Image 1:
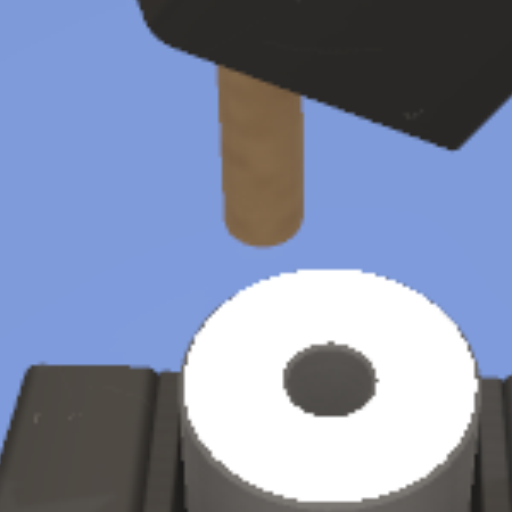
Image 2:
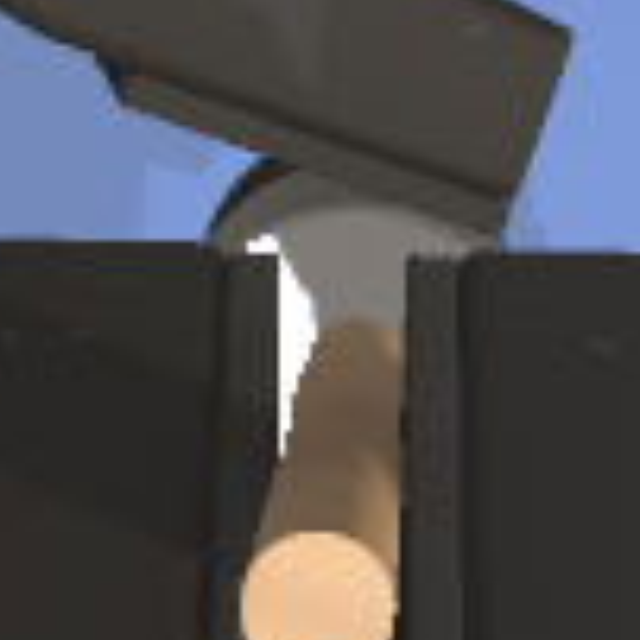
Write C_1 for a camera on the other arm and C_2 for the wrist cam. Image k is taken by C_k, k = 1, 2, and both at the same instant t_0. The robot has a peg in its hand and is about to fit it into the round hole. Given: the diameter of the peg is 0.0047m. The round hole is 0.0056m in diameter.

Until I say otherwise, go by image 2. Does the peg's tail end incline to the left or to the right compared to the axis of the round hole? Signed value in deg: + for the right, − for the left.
-1

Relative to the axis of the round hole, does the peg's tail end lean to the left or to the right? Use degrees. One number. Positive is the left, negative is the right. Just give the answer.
1

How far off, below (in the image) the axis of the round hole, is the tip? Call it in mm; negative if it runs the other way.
-4

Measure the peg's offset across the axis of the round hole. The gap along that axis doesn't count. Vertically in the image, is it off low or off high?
High

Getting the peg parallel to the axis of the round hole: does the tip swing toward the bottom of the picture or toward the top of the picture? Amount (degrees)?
1° up

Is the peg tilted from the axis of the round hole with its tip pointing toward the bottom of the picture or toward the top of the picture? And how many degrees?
1° down
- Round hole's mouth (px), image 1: (330, 379)
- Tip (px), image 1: (263, 216)
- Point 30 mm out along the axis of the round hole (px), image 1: (336, 41)
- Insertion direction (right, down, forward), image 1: [0.00, 0.71, 0.71]
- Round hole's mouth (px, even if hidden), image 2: (354, 406)
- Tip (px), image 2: (356, 369)
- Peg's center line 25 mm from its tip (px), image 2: (342, 456)
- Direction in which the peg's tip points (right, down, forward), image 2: [0.04, 0.01, 1.00]
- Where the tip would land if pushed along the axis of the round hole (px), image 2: (356, 319)
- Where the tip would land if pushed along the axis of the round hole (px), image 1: (266, 395)

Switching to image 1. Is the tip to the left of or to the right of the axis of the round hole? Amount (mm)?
4 mm left
